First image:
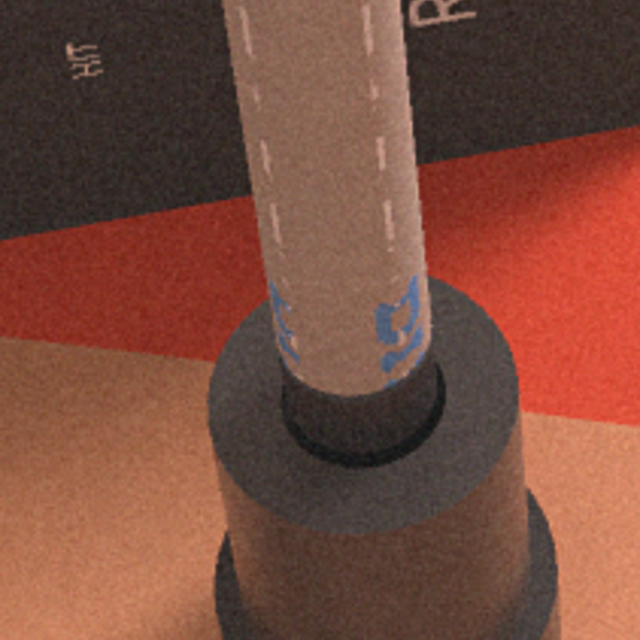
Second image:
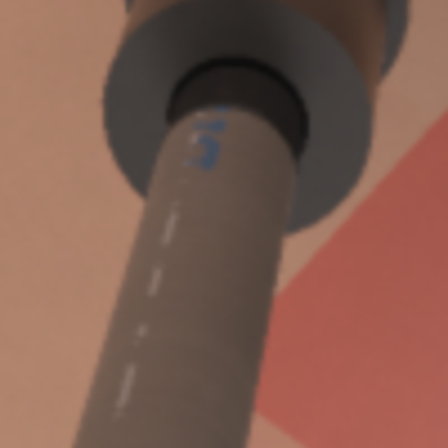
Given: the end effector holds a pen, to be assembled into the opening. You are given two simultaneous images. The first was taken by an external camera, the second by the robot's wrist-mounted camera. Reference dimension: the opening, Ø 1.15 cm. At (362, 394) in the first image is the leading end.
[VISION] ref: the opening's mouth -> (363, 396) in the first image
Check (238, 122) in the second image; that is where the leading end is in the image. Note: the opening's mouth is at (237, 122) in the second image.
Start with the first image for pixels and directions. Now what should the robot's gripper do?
It's lined up and straight, so push it straight in.
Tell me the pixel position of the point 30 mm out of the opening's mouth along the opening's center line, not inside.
(331, 146)
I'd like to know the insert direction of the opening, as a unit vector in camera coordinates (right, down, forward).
[-0.01, 0.63, 0.78]
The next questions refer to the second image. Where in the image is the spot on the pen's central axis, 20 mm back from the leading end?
(210, 243)
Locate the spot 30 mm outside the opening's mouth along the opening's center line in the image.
(193, 313)
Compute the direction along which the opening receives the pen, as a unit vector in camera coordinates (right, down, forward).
[-0.01, -0.59, 0.81]
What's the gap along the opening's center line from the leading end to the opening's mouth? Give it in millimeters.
0.2 mm
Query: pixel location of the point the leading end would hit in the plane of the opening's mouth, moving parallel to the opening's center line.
(238, 122)
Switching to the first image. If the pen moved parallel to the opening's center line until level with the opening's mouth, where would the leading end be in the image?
(362, 396)
